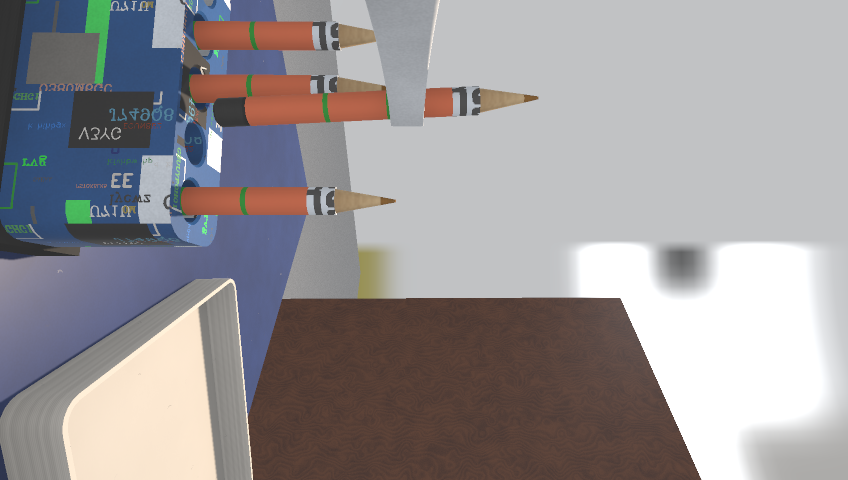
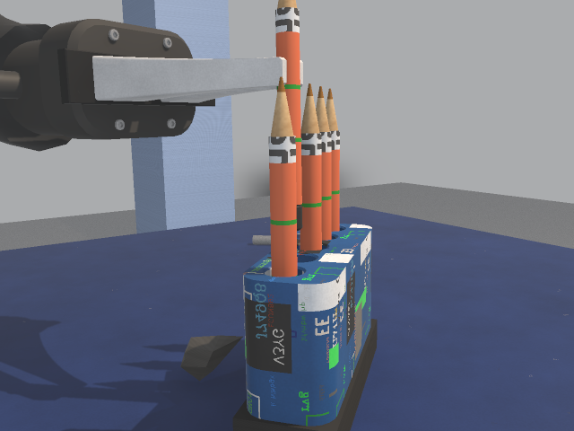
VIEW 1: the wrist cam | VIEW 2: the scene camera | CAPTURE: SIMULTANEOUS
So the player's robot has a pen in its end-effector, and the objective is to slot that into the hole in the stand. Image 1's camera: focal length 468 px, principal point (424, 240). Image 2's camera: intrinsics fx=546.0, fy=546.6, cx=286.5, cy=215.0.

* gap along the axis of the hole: 9.5 mm

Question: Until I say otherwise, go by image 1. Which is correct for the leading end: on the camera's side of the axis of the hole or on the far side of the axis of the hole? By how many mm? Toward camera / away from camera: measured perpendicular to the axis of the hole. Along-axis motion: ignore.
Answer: 1.9 mm to the camera's side

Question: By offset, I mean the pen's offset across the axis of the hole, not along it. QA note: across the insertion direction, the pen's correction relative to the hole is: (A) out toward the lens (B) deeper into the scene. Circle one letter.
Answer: B
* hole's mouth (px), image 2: (298, 257)
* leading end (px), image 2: (291, 229)
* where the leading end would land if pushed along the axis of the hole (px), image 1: (190, 112)
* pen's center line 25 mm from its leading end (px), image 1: (290, 109)

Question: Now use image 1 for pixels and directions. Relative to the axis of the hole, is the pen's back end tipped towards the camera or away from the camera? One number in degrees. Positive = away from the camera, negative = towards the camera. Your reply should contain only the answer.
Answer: 0.0
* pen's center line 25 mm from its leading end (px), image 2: (290, 170)

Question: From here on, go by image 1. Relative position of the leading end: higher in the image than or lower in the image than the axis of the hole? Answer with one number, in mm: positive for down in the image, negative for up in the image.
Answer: -10.5

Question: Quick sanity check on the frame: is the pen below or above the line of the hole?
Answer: Above
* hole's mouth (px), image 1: (196, 143)
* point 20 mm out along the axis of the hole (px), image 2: (298, 209)

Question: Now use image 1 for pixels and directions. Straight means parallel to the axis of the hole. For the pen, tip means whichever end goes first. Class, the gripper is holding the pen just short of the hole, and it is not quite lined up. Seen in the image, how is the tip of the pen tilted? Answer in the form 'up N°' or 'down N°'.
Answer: down 2.7°

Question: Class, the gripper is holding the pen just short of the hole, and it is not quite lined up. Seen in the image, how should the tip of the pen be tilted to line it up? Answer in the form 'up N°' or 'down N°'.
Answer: up 2.7°
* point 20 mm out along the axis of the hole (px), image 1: (253, 144)
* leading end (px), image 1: (217, 113)
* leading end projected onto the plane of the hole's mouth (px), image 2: (291, 251)
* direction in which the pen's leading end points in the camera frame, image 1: [-1.00, 0.05, -0.01]
